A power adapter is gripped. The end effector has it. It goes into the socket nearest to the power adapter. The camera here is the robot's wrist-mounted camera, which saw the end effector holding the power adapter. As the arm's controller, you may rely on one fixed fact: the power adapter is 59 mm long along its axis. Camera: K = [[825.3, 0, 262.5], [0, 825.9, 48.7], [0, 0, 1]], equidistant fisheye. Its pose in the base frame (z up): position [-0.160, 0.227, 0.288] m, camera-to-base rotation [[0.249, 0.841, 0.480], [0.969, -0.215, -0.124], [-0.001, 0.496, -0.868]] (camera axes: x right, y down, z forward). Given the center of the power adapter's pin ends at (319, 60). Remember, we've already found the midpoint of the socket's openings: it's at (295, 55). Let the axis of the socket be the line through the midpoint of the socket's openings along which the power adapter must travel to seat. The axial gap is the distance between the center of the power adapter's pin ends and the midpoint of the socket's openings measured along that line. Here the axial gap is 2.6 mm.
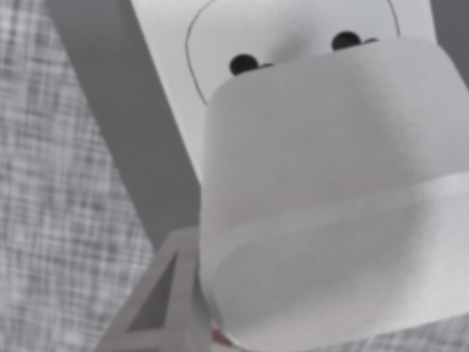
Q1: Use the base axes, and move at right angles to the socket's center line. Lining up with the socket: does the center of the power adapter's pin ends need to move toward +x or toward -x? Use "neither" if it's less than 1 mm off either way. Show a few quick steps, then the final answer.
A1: Move to the right ≈ -4.3 mm, along [0.15, 0.99, 0.00]
Move further from the camera ≈ 0.0 mm, along [0.99, -0.15, 0.00]
x: -4.3 × 0.15 + 0.0 × 0.99 = -0.6 mm
Answer: neither
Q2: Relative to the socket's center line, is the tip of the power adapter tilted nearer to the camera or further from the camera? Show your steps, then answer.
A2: If it were straight, the power adapter would be seen about 31° from end-on
It's seen about 27° from end-on
Its back end leans 31 - 27 = 4° nearer to the camera, so its tip points further from the camera
Answer: Further
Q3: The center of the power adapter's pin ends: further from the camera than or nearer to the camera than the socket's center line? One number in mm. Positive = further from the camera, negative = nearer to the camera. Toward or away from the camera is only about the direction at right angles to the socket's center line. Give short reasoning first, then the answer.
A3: Tip at (319, 60), socket at (295, 55)
Gap along the axis ≈ 2.6 mm
Pushed straight in, it lands at (319, 53)
Its miss has a component of 0.1 px nearer to the camera
Scale that way ≈ 4.79 px/mm
Offset = 0.1 / 4.79 = 0.0 mm
Answer: 0.0
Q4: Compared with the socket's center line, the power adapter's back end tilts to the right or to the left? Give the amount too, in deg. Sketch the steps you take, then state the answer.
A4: Tip at (319, 60)
50 mm back along its center line: (362, 234)
If it were straight, that would be at (341, 258)
The difference has a component of 22.1 px to the right
At about 7.88 px/mm, that's 22.1 / 7.88 = 2.8 mm
Its back end leans asin(2.8 / 50) = 3° that way, so its tip points to the left
Answer: Right, 3°
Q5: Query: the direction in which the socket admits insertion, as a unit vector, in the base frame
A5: [0.00, 0.00, -1.00]
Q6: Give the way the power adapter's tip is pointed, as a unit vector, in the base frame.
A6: [0.07, -0.07, -1.00]
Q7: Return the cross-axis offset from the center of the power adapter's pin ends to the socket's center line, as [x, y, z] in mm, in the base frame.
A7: [-0.6, -4.3, 0.0]
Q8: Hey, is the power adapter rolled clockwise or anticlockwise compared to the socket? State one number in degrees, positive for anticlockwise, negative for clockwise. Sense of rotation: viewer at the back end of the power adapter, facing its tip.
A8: -1
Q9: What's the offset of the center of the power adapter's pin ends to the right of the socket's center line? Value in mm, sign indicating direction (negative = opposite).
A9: 4.3
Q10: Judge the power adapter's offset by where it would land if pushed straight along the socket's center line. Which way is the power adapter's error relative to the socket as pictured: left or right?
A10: Right
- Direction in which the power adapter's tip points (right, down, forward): [-0.05, -0.42, 0.90]
